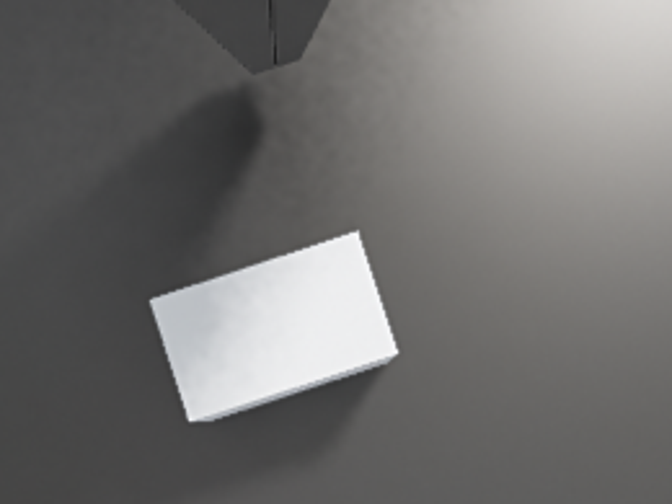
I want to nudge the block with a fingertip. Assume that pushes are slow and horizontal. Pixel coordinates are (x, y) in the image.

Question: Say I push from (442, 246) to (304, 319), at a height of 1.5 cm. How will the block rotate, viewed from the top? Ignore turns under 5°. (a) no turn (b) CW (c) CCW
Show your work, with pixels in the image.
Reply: In the image, it goes mostly left.
The center of mass is at (277, 333).
The push's line passes through the center of mass.
Pushing left, through the center of mass, slides it with almost no turn.
Answer: a
